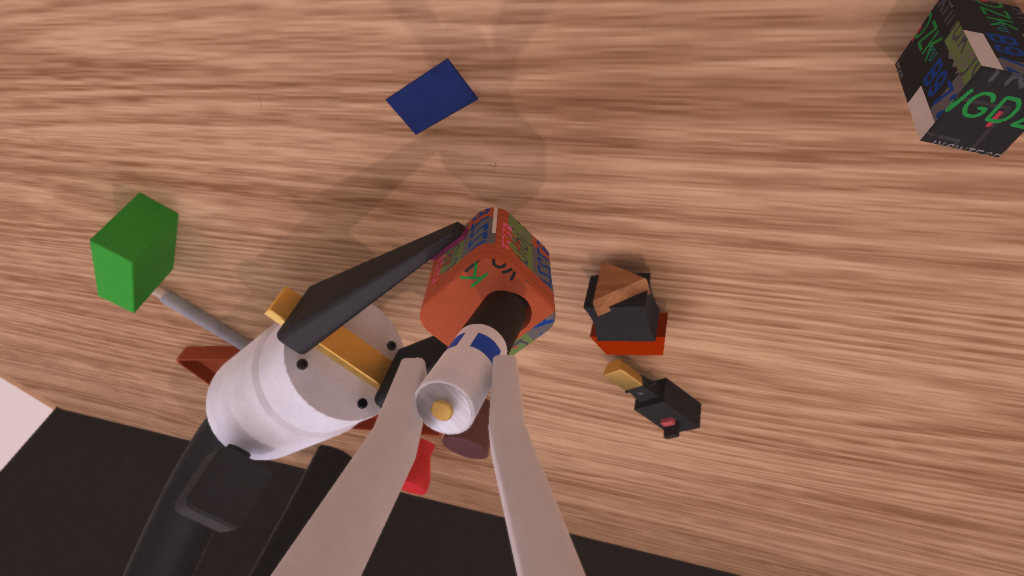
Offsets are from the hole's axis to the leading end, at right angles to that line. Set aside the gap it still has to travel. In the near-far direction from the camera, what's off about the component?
It's too near the camera.
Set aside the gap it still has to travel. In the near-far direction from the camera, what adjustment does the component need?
Move it farther from the camera.
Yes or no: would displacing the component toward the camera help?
No
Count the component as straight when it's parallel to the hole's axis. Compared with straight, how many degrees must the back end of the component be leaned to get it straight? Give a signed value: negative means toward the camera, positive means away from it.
+10°
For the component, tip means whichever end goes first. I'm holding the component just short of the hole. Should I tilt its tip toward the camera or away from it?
Toward the camera.
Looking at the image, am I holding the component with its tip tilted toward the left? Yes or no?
No
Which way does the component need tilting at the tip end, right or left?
Left
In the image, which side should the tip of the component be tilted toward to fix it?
Left
